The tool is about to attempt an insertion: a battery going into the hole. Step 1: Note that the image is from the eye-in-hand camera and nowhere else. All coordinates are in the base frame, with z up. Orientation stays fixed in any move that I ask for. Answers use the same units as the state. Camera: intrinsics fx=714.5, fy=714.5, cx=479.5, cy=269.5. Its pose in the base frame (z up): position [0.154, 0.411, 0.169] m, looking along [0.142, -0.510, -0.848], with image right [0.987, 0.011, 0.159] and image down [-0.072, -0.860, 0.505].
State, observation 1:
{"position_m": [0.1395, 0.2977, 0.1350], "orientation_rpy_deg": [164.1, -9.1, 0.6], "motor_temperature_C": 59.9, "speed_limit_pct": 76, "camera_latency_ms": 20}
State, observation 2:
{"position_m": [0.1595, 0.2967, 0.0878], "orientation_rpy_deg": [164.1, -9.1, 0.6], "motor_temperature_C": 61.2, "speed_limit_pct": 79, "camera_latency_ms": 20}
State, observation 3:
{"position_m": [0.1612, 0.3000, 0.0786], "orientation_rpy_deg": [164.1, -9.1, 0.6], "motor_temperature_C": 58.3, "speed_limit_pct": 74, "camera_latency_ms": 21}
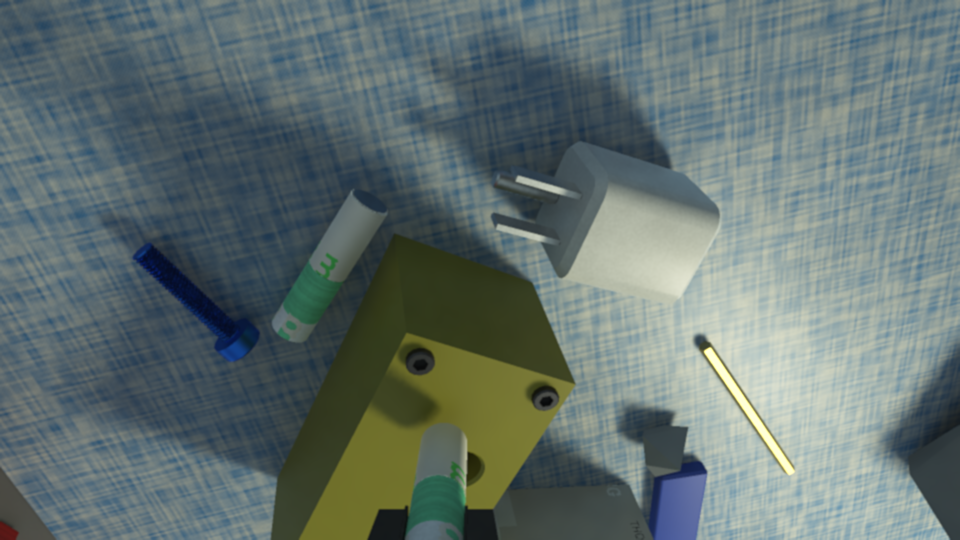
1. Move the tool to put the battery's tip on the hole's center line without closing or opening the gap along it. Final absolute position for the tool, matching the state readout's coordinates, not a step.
[0.1653, 0.2859, 0.0786]
